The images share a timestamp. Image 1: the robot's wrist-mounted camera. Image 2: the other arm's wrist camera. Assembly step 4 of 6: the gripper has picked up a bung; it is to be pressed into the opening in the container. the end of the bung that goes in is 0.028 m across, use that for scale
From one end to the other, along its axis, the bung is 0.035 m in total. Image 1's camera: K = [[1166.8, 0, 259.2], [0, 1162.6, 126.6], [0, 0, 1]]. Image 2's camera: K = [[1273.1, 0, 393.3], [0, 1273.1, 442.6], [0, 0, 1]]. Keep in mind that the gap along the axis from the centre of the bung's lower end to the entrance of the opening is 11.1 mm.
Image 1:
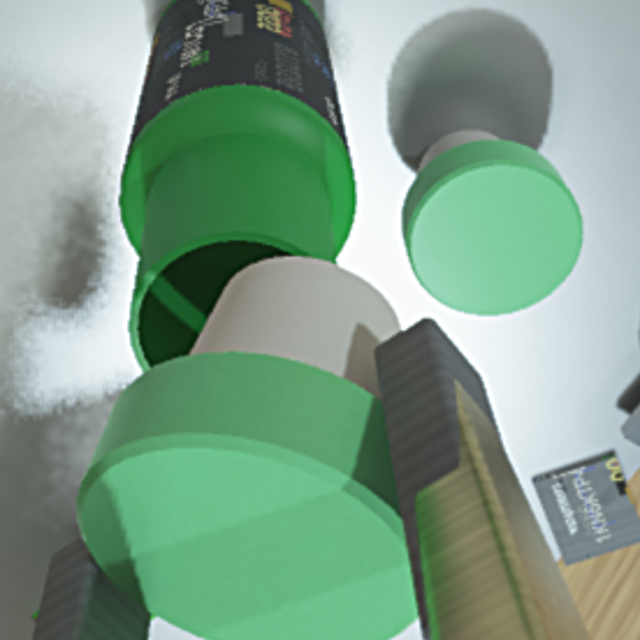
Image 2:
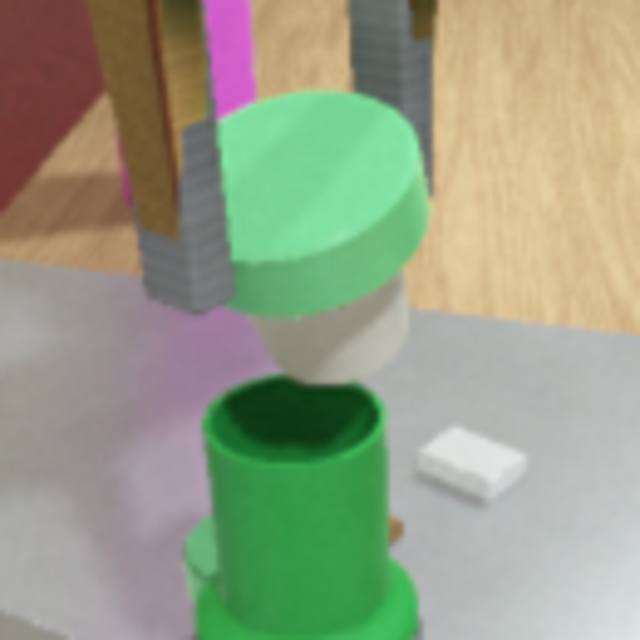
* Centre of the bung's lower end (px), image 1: (310, 326)
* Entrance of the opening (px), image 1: (237, 328)
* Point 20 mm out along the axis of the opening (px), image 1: (236, 414)
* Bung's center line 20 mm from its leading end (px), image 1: (276, 448)
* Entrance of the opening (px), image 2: (295, 417)
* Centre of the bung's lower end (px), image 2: (338, 331)
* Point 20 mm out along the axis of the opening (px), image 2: (288, 310)
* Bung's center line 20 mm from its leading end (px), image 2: (311, 243)
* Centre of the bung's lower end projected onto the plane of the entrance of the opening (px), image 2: (341, 388)
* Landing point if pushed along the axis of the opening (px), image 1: (305, 283)
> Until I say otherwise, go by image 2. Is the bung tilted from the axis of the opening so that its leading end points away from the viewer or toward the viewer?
Away
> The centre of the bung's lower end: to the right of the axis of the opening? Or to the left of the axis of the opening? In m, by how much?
0.0082 m right
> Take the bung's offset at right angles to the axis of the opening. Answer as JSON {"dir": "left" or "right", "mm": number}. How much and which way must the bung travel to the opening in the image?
{"dir": "left", "mm": 8.2}
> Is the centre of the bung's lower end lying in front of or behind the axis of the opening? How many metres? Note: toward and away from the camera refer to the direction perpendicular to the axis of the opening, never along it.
0.0089 m behind
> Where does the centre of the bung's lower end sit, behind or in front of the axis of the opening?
Behind
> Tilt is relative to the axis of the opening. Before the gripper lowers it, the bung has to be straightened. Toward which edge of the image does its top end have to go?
Right
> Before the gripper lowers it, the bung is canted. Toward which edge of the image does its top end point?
Left
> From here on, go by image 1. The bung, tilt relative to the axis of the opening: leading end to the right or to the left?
Right
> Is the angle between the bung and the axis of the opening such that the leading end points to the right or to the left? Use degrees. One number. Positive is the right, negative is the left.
15
